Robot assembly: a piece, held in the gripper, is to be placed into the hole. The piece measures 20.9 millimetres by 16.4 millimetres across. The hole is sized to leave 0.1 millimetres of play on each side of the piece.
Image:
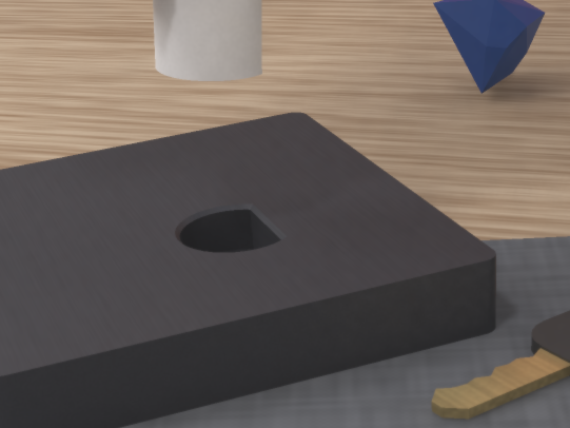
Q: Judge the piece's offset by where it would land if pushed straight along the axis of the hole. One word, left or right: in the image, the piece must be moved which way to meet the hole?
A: right
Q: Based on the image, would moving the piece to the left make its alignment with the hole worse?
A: Yes
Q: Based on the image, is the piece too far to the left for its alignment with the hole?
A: Yes
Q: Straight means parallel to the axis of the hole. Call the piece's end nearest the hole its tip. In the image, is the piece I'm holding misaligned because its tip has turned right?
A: No
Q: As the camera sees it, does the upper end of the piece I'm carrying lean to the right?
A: Yes
